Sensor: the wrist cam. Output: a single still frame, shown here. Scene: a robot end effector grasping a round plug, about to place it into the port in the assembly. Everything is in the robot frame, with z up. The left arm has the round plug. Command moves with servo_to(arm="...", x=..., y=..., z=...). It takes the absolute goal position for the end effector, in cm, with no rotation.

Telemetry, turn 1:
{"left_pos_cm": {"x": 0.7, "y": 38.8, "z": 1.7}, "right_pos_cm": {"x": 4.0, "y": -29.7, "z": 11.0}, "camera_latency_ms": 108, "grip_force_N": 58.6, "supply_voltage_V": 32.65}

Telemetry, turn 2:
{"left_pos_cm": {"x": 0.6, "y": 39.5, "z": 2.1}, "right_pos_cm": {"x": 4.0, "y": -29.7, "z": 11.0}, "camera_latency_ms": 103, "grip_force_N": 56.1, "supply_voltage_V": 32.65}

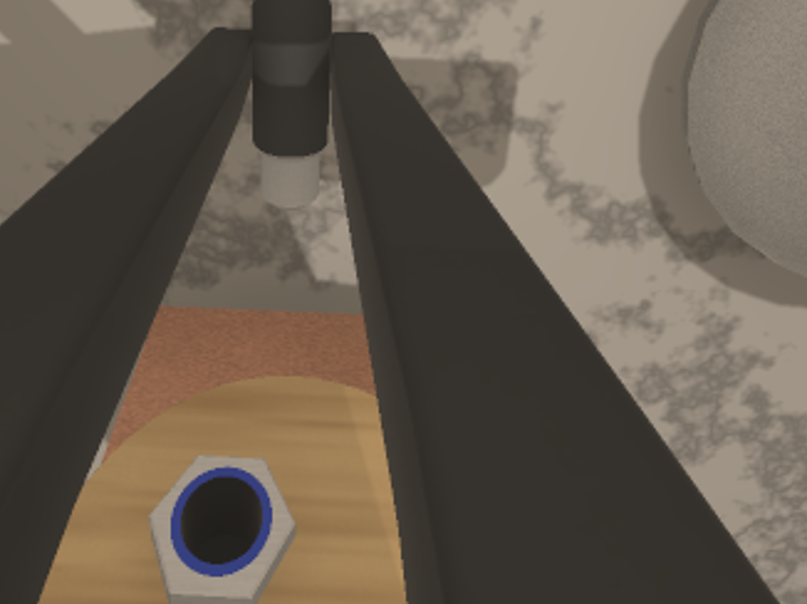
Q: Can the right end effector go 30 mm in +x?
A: servo_to(arm="right", x=7.0, y=-29.7, z=11.0)
